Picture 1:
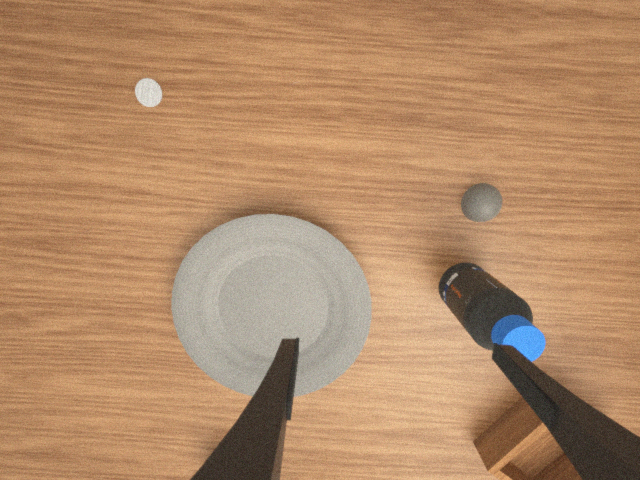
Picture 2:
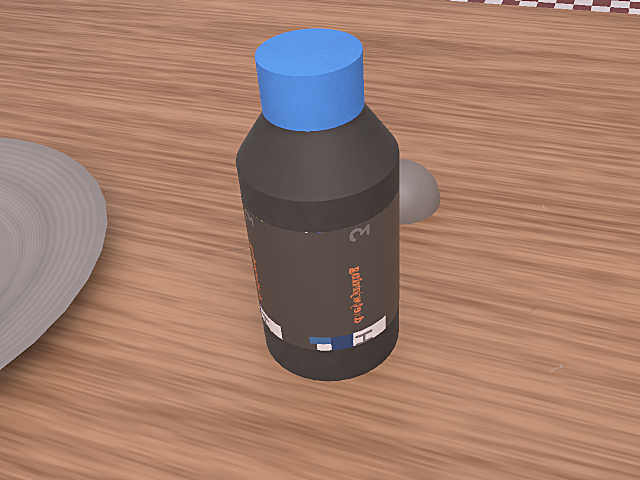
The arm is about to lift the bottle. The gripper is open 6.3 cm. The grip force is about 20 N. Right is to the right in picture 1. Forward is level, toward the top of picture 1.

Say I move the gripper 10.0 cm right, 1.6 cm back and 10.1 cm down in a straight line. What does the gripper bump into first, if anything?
Nothing
